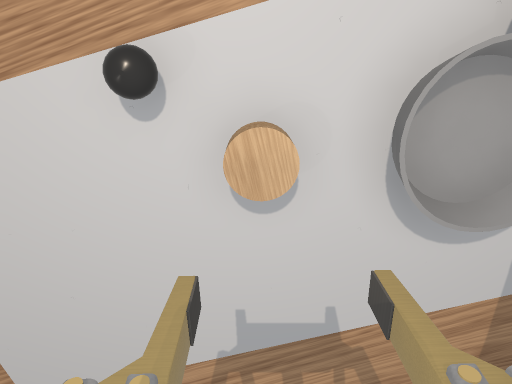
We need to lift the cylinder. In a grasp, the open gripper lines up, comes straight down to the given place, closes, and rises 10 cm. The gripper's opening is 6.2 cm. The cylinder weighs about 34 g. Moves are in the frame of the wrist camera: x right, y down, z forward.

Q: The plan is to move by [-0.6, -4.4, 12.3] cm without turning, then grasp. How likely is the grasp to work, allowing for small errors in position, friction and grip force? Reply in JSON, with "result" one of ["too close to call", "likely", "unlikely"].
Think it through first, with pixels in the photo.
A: Open fingertips: [220, 181] and [303, 178]
Their height above the table: 1.3 cm
Way in: clear.
The fingers overlap it by 1.3 cm from their tips.
Width at the pads: 4.9 cm
Once gripped, the pads press on it about 15° from head-on.
Weight: about 34 g
Center of mass: [260, 160], 1.5 cm horizontally from the middle of where it's gripped
The pads can hold that.
Answer: {"result": "likely"}

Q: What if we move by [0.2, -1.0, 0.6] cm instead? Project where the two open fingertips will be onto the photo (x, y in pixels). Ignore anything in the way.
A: [207, 260] and [367, 255]
